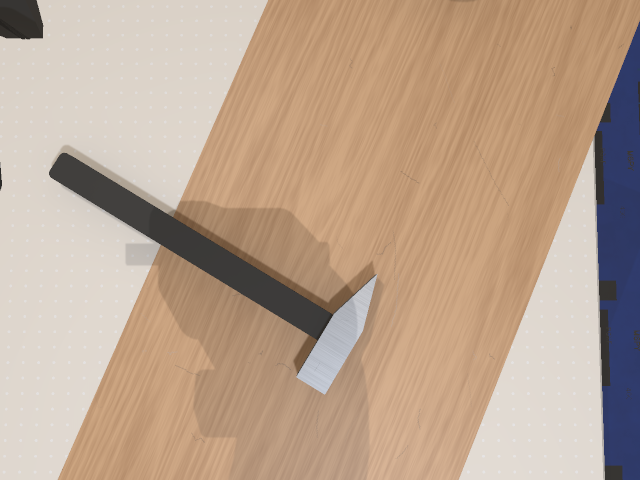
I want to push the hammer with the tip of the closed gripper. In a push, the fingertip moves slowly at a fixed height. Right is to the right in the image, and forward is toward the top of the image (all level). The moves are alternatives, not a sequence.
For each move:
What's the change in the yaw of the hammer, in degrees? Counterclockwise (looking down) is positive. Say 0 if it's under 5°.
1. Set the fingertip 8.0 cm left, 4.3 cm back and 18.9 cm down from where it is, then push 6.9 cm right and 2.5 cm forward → -14
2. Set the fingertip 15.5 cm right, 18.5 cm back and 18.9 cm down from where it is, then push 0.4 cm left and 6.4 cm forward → 11
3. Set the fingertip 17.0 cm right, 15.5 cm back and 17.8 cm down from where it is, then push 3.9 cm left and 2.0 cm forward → 0
